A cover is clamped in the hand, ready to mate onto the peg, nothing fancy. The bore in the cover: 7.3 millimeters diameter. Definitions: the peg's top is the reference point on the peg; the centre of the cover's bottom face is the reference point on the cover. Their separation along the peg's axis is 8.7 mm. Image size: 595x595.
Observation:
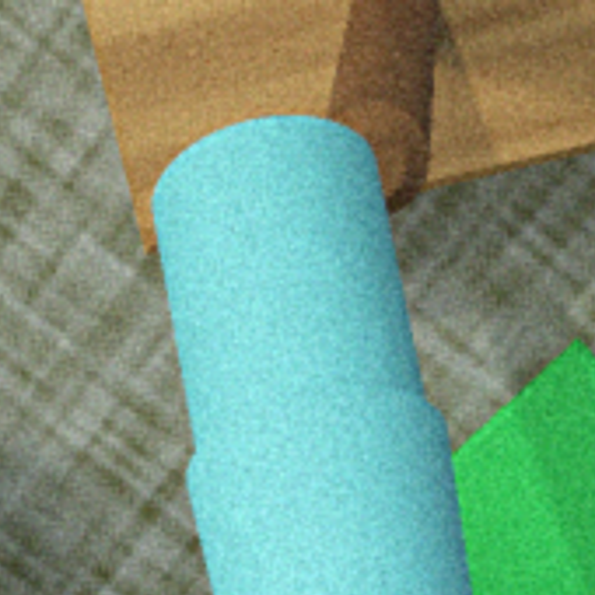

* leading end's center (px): [263, 185]
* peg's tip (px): [372, 165]
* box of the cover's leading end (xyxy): [152, 112, 375, 252]
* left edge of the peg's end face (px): [339, 165]
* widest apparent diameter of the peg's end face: 69 px
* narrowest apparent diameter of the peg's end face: 66 px
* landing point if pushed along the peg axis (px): [273, 152]
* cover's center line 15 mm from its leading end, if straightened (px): [245, 249]
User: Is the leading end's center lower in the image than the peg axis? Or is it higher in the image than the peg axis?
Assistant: higher
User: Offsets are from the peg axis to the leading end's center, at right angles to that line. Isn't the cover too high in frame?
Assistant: Yes
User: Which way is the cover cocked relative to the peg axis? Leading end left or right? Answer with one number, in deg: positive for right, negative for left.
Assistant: -13
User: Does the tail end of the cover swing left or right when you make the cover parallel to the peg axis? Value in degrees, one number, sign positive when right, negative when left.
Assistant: -13
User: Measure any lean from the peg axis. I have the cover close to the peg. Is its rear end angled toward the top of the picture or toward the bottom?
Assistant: Bottom
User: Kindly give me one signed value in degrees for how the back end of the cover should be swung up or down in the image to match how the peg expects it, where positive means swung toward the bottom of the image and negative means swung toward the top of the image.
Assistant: -42°
